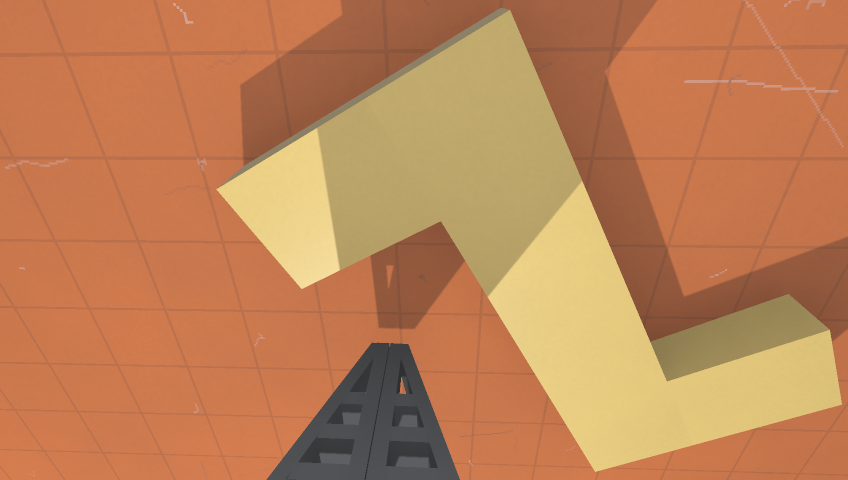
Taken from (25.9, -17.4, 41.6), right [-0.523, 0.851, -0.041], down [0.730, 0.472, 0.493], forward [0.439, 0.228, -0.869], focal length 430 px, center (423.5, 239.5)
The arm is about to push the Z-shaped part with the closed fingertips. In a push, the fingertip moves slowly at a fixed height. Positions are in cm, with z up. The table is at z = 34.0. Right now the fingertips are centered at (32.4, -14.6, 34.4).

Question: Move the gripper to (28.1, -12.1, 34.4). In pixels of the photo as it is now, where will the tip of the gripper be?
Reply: (612, 266)

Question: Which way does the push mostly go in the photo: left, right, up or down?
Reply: right

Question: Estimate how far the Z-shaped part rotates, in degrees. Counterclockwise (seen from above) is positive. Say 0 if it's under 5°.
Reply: 0
